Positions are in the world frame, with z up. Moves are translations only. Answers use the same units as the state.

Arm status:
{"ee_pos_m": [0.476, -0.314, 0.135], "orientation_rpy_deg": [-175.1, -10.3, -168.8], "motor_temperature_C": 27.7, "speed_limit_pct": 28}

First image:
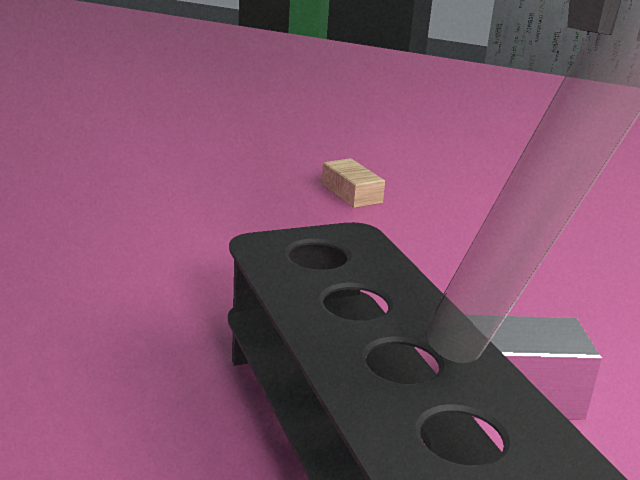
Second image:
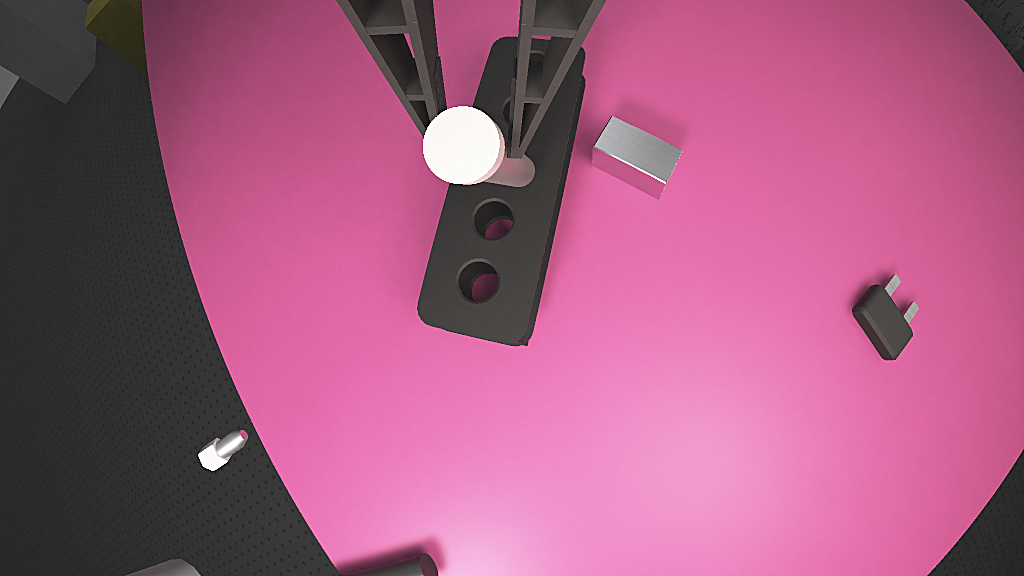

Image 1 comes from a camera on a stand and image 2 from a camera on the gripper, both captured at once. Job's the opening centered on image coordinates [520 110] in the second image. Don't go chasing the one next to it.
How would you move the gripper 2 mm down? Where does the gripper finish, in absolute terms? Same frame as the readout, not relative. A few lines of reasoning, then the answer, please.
Now at [0.476, -0.314, 0.135]
Move by [0.000, 0.000, -0.002]
x: 0.476 + 0.000 = 0.476
y: -0.314 + 0.000 = -0.314
z: 0.135 - 0.002 = 0.133
Final answer: [0.476, -0.314, 0.133]
